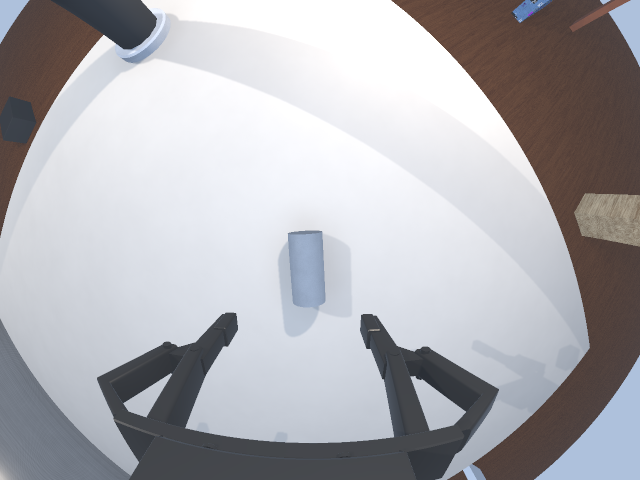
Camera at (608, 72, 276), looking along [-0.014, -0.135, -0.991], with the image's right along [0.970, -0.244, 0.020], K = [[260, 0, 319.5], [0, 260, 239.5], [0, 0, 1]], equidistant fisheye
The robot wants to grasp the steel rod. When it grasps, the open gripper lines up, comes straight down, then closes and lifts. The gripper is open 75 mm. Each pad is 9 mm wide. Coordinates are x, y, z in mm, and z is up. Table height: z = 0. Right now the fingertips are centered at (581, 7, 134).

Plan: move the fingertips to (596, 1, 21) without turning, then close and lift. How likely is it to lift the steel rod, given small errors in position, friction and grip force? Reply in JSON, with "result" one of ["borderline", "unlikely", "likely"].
{"result": "borderline"}
